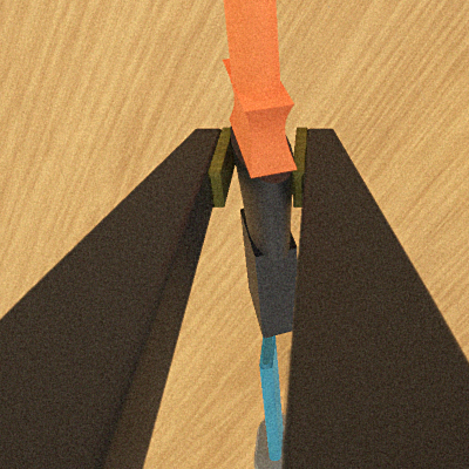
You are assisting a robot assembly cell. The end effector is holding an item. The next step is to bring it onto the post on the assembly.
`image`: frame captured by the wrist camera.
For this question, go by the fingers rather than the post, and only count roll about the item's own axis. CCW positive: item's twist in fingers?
+18°
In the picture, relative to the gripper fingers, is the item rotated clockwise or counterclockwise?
It's rotated counterclockwise.
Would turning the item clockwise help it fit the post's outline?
Yes.
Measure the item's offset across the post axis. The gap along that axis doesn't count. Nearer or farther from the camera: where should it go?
nearer
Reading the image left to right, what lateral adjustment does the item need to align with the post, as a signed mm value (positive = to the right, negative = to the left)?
-2.0 mm
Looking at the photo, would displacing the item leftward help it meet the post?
Yes
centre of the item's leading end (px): (273, 308)
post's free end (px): (267, 348)
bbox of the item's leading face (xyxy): [248, 280, 301, 339]
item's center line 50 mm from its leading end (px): (255, 81)
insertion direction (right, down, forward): [0.00, 0.84, 0.54]
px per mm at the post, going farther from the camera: 3.9
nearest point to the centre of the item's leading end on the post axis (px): (264, 313)
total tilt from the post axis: 0°
